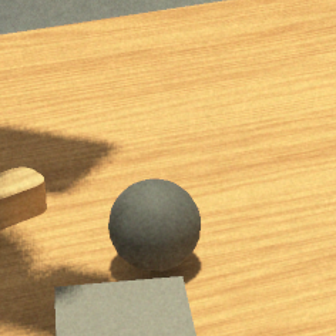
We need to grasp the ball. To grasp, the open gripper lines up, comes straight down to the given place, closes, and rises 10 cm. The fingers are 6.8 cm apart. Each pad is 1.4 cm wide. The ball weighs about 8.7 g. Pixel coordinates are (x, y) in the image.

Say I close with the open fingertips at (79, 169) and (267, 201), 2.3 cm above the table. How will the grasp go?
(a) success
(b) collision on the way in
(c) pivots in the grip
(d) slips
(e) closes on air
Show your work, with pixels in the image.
Way in: clear.
The fingers overlap it by 0.6 cm from their tips.
They meet a corner or a slope.
That's too steep for friction to hold.
Answer: d
